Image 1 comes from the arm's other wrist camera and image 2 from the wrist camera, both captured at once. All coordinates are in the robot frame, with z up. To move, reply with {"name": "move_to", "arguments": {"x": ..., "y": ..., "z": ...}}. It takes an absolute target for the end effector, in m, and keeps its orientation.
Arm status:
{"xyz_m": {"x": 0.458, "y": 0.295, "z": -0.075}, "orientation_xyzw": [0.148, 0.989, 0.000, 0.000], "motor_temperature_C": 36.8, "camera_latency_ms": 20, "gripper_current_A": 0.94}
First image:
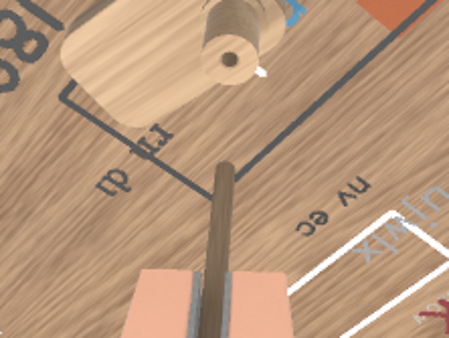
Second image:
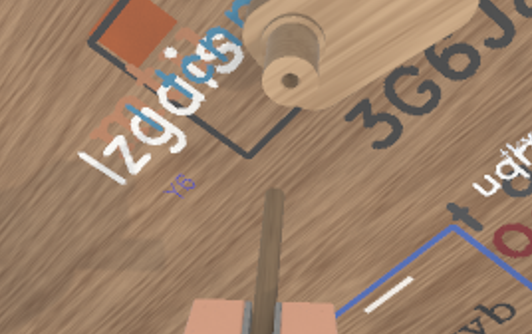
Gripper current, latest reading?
0.94 A
